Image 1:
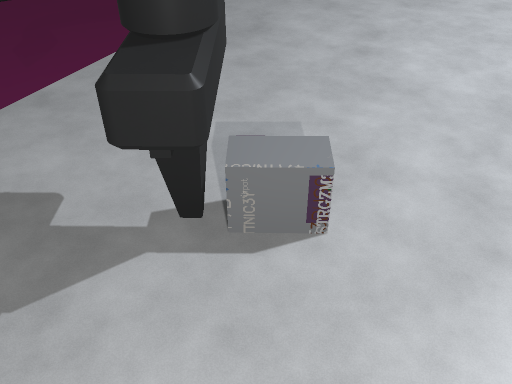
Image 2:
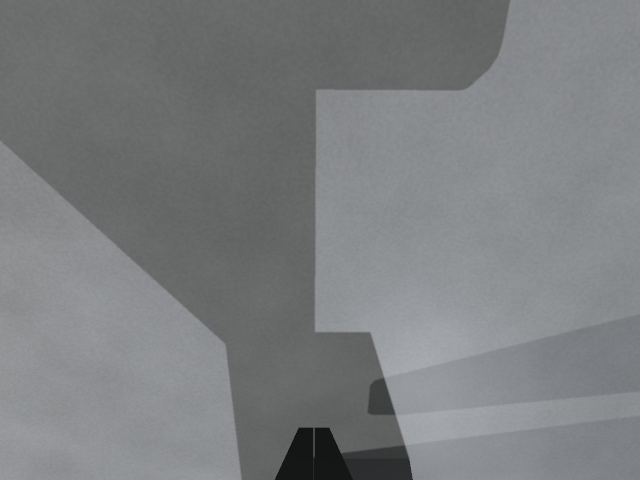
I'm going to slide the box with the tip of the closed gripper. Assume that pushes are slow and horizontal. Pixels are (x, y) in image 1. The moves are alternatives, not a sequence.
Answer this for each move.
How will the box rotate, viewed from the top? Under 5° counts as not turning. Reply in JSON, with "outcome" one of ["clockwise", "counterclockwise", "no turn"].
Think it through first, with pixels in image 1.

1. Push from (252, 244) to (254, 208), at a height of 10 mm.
Center of mass: (278, 184)
Looking along the push, its line passes 15 mm left of the center of mass.
Pushing on the left turns it clockwise.
Answer: {"outcome": "clockwise"}

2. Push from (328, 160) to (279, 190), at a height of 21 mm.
Center of mass: (278, 184)
Looking along the push, its line passes 1 mm left of the center of mass.
The fingertip meets that side 45° from head-on, so it slides along it, and the force ends up left of the center of mass.
That turns it clockwise.
Answer: {"outcome": "clockwise"}
